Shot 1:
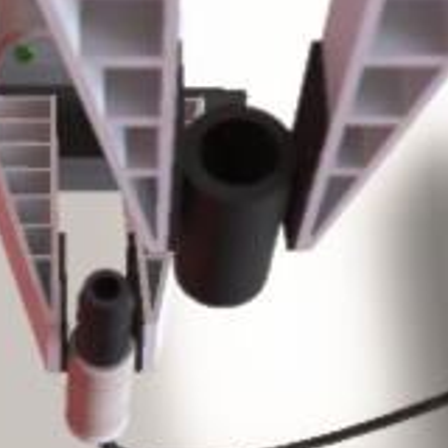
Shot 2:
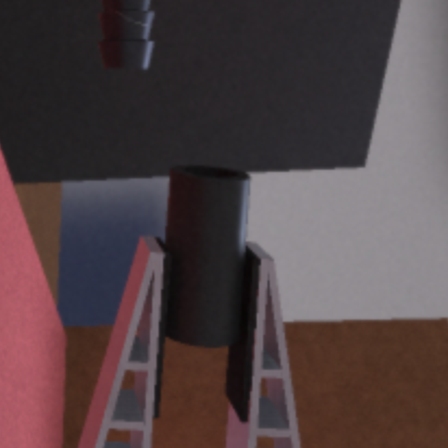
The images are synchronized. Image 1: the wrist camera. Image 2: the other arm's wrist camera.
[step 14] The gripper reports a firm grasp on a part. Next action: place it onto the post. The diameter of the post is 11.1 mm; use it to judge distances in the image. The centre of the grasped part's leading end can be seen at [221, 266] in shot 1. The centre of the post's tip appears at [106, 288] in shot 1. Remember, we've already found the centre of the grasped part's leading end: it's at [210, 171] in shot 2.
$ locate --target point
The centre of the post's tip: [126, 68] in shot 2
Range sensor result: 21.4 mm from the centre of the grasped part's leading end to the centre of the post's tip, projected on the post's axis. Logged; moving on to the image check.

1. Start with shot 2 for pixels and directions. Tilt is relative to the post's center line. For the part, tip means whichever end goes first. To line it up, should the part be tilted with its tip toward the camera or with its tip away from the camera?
Tilt it 3° with its tip away from the camera.
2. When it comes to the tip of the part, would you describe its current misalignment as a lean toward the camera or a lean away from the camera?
Toward
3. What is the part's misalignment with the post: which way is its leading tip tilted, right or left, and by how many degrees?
Right, 4 degrees
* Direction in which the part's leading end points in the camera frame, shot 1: [0.00, 0.41, 0.91]
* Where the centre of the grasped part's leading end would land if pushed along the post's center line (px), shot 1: [205, 327]
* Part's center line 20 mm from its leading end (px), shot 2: [203, 266]
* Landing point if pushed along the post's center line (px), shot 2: [209, 69]
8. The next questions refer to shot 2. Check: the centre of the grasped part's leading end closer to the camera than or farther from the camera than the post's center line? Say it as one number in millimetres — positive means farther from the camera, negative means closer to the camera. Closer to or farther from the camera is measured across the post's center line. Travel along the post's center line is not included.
11.2
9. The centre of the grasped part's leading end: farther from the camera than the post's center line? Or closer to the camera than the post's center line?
Farther
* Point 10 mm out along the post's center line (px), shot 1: [108, 259]
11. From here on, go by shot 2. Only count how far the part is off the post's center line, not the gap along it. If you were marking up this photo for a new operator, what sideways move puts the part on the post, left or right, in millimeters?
Left, 16.9 mm
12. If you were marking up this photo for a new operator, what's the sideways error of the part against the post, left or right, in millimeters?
Right, 16.9 mm
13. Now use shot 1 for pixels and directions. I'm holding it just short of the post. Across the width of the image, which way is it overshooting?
To the right.
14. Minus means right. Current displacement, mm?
-19.6 mm
